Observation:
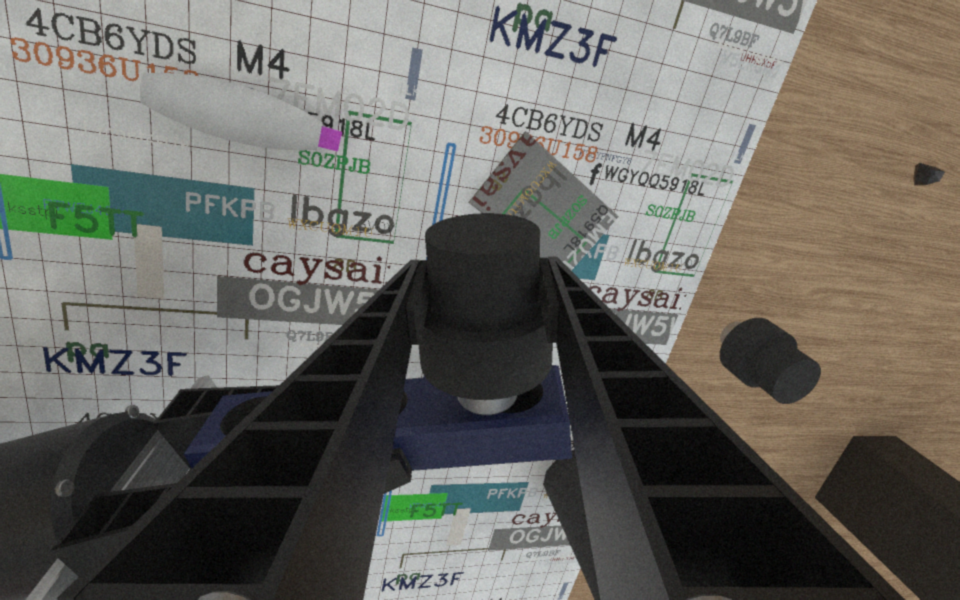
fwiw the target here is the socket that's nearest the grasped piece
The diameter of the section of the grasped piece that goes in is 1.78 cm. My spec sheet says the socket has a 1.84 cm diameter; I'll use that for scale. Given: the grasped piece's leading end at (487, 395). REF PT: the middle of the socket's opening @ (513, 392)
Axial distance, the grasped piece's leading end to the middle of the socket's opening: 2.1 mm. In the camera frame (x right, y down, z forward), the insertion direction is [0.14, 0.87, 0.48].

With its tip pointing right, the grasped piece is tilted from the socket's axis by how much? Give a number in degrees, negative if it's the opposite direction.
-6
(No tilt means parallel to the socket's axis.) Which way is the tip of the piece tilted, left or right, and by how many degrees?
Left, 6 degrees
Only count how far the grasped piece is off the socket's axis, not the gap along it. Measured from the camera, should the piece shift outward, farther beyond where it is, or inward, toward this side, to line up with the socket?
Outward
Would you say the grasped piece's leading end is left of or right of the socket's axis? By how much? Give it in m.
left, 0.008 m
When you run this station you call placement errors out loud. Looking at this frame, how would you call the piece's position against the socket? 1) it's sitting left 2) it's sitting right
1
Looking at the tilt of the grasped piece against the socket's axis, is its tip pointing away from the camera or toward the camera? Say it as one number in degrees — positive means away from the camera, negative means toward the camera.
-1
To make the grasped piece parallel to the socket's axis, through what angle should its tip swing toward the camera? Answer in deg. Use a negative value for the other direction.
-1
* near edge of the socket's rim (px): (516, 412)
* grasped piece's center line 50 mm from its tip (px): (482, 237)
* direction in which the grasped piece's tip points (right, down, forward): [0.04, 0.89, 0.46]
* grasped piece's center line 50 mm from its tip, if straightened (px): (462, 241)
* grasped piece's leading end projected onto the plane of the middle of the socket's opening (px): (487, 400)
